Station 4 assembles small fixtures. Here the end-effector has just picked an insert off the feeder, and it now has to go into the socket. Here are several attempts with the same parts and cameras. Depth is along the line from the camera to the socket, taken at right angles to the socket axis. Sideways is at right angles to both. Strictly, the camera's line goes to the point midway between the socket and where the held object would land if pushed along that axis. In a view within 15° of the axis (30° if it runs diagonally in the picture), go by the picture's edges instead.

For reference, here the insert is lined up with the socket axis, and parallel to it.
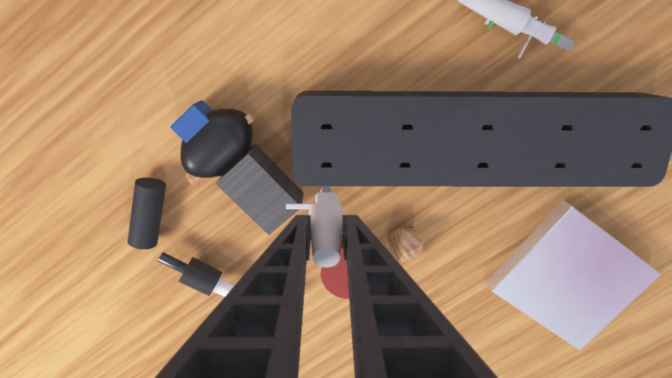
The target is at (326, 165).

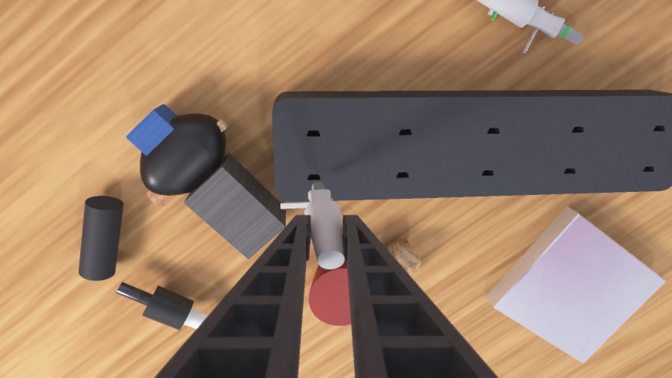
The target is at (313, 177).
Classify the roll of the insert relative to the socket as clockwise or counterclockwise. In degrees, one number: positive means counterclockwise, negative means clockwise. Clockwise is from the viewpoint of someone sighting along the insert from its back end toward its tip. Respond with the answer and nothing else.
1
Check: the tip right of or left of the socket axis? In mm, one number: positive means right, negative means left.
0.9
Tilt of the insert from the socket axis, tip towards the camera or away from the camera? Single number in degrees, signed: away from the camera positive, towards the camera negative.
-2
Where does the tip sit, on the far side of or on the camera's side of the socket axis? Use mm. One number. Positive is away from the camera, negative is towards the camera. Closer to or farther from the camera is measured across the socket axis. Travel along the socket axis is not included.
1.2
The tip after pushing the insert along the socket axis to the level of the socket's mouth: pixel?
(316, 179)

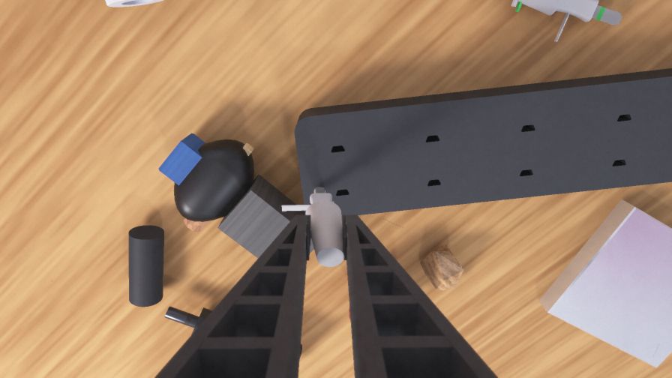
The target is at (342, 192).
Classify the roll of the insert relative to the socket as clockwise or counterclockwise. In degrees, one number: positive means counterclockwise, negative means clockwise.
-7
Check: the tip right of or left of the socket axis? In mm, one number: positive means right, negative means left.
-8.6
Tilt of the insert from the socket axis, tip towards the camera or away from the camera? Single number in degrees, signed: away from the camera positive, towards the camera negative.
0
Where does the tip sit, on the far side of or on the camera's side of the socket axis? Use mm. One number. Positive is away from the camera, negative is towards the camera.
-2.0
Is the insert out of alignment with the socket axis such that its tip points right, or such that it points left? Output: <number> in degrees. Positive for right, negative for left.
-4
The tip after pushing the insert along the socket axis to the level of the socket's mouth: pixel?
(319, 188)

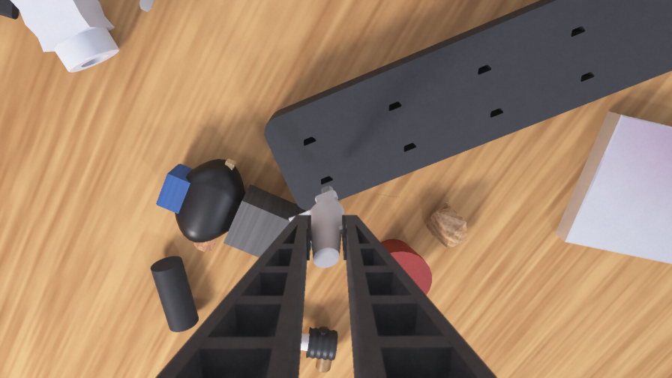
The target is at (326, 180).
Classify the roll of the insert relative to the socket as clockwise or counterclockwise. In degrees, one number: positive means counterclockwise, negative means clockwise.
0
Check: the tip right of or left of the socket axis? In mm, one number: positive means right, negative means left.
0.0
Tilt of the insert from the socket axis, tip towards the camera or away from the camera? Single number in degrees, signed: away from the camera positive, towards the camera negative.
0
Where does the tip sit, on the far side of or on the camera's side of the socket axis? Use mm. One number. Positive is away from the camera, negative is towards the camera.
0.1
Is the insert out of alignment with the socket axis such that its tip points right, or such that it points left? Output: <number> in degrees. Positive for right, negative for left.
0
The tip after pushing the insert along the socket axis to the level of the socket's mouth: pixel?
(326, 180)

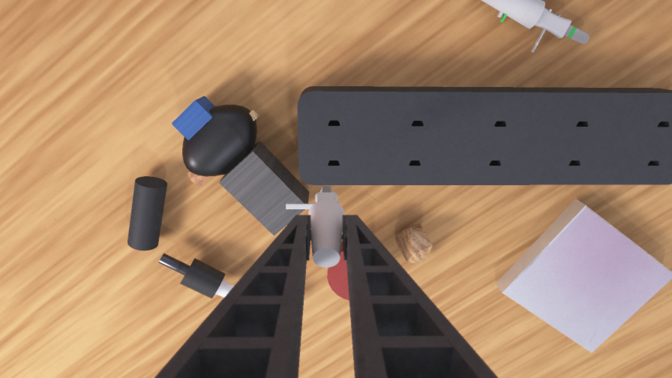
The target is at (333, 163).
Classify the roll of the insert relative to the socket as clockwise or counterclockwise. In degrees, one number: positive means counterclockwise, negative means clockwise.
0
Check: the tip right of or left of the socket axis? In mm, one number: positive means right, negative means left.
-3.3
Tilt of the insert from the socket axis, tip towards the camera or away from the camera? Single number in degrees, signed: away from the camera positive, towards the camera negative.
0
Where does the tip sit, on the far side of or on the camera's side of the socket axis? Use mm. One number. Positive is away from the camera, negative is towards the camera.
2.5
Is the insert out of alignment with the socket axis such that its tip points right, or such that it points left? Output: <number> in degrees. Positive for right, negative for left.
0
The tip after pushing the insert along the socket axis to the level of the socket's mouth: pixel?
(326, 168)

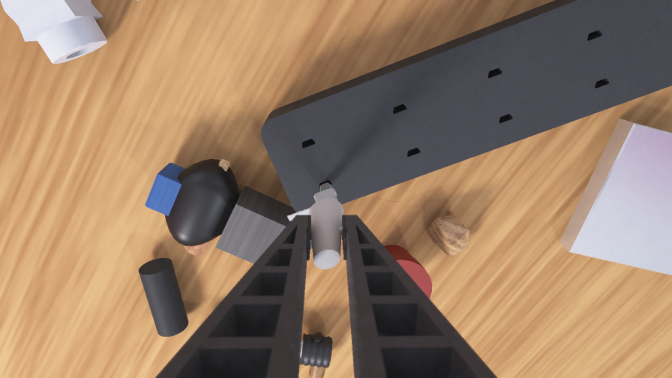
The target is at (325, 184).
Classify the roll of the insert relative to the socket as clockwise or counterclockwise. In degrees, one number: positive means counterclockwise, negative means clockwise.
0
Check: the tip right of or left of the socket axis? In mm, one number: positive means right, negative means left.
0.0
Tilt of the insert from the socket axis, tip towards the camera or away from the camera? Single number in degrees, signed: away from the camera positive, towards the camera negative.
0
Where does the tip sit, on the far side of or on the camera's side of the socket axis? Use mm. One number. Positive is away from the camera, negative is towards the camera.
0.1
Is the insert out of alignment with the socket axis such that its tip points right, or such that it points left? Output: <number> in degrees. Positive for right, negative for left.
0
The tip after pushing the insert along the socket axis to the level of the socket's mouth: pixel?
(325, 184)

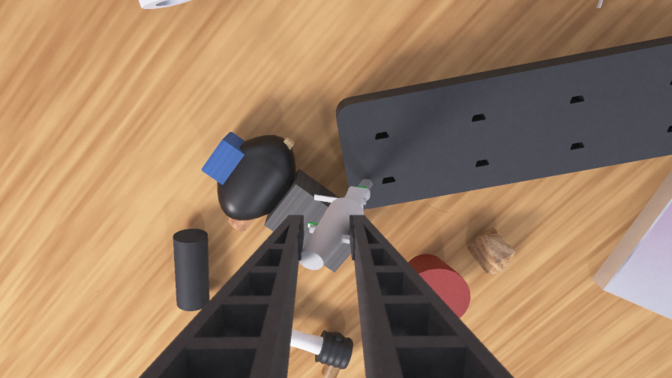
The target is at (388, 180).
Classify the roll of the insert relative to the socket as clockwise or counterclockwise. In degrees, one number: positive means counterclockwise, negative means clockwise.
-11
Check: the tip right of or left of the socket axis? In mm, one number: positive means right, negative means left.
-7.0
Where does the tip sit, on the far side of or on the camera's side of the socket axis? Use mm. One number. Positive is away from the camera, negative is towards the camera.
-2.7
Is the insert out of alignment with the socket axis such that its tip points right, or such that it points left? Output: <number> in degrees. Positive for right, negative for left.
21
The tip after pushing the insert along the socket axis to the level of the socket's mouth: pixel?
(367, 179)

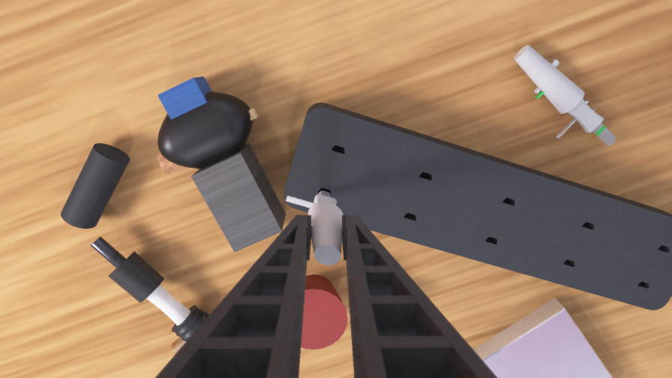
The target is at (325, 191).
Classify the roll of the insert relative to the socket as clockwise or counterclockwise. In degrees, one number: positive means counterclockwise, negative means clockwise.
0
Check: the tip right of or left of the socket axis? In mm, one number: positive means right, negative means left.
-0.1
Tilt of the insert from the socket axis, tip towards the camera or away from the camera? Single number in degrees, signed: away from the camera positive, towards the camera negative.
0
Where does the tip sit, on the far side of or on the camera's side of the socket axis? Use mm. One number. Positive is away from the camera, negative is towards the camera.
0.0
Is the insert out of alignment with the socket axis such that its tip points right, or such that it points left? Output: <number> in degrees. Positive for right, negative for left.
0
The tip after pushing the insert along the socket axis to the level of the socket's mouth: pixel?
(324, 191)
